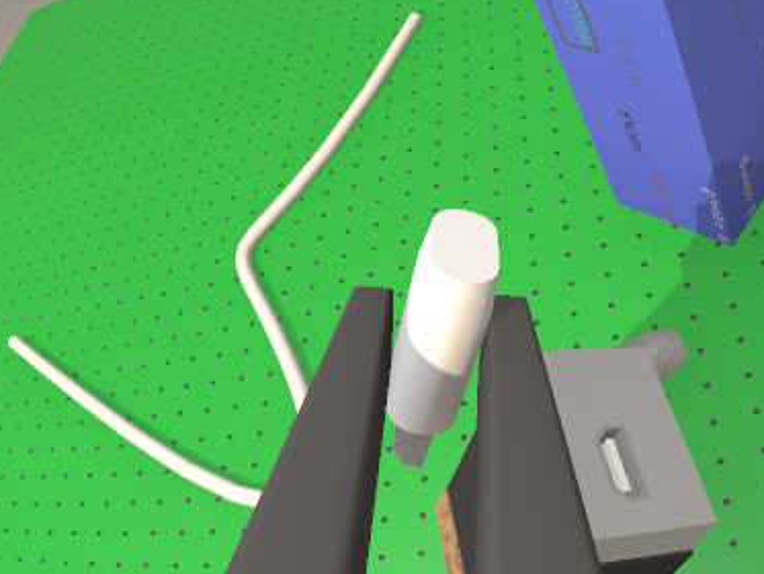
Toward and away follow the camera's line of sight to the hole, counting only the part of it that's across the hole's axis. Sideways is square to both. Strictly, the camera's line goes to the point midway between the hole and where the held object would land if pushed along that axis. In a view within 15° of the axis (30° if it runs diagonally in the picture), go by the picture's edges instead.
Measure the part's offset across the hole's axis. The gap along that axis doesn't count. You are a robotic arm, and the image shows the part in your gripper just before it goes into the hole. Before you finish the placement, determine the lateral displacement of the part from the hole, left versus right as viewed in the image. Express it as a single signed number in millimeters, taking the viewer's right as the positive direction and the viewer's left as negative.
-32 mm
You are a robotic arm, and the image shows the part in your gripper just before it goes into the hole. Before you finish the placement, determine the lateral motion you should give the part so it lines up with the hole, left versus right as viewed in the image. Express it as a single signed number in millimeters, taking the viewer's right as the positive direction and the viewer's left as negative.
+32 mm
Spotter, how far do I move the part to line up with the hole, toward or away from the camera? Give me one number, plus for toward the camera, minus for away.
-23 mm
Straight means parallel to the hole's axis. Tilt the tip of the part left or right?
Left
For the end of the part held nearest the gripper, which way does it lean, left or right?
left
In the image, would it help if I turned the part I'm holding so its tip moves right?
No
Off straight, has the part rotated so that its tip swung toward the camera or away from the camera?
Toward the camera
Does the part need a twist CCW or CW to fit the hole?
It needs a 13° twist CCW.
